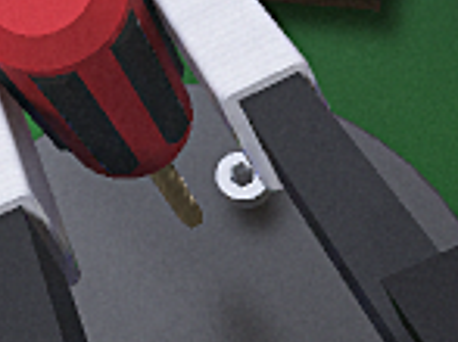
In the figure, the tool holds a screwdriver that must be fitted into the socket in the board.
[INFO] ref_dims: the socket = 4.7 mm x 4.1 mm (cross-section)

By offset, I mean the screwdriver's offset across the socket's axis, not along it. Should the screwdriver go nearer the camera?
No
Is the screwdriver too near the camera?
Yes
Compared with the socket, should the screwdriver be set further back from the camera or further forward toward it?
Further back
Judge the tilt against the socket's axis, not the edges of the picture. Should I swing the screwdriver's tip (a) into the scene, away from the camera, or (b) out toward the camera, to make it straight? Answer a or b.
b
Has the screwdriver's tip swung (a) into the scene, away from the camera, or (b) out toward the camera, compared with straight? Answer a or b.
a
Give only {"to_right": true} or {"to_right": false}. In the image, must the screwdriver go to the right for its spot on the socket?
{"to_right": true}
